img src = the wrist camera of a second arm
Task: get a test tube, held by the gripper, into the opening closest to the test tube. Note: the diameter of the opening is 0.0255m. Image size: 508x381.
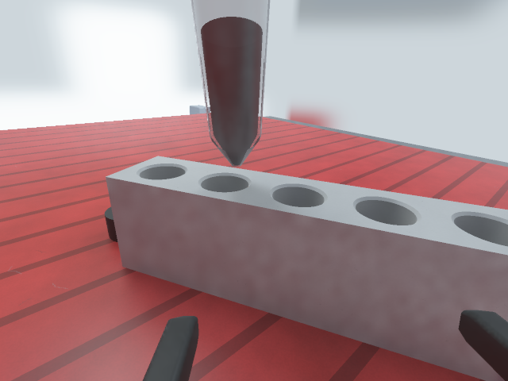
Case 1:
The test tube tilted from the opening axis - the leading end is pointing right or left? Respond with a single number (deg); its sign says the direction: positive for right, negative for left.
2
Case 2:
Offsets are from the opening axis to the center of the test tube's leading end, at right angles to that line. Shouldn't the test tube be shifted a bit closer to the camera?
Yes
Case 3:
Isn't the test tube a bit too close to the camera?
No
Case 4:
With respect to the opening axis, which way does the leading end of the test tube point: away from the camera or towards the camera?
away
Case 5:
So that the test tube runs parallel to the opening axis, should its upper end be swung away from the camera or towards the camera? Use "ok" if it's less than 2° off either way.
away
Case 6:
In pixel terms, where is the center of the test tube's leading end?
[236, 162]
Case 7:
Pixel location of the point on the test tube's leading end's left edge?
[230, 162]
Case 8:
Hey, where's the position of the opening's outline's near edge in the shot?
[224, 191]
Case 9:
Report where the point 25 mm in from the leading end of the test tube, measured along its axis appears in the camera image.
[235, 127]
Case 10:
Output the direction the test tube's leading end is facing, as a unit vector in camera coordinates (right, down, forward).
[-0.03, 0.57, 0.82]
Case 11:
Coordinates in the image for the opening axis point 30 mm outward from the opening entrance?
[224, 124]
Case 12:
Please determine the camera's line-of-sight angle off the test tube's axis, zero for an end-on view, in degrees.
41
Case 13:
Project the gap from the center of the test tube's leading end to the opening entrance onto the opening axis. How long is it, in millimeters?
9.8 mm
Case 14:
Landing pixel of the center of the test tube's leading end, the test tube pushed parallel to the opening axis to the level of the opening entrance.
[236, 180]
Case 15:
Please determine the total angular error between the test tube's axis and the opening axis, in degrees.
32
